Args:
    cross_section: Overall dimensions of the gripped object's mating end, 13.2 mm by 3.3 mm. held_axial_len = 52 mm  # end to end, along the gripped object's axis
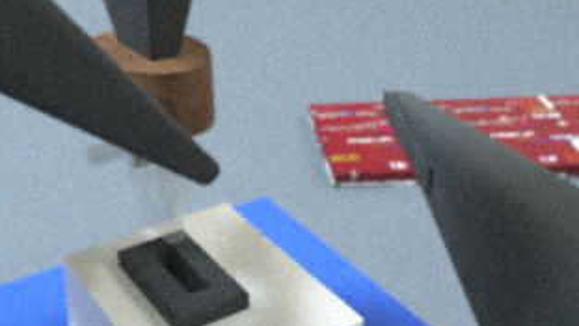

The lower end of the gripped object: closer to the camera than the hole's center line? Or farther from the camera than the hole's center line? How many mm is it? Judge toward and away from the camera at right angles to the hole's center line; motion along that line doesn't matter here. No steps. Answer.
farther, 13 mm

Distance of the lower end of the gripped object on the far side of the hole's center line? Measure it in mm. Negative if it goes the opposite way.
13

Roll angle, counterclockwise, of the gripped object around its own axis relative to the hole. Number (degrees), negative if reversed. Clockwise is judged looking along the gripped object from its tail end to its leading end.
-3

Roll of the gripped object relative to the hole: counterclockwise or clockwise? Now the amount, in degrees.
clockwise, 3°

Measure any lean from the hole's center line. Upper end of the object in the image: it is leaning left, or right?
left

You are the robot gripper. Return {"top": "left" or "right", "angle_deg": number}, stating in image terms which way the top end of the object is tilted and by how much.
{"top": "left", "angle_deg": 2}

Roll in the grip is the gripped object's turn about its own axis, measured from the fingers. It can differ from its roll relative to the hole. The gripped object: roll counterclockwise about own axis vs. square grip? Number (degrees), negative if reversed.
0

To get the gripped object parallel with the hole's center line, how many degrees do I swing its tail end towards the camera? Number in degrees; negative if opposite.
5

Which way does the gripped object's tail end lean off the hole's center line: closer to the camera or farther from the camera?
farther

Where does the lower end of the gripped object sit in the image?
[163, 228]

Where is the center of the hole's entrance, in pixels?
[180, 269]

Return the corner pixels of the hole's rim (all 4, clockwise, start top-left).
[152, 254], [172, 247], [211, 286], [189, 294]

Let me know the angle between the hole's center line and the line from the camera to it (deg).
54°

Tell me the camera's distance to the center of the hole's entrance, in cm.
16.2 cm

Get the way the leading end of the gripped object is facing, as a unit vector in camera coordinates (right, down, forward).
[0.05, 0.94, 0.34]

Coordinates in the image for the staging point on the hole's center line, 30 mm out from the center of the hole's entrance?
[176, 123]

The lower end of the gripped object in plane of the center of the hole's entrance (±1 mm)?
yes

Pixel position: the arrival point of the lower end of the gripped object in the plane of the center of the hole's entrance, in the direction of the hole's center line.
[163, 232]

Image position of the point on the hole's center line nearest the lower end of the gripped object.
[180, 266]
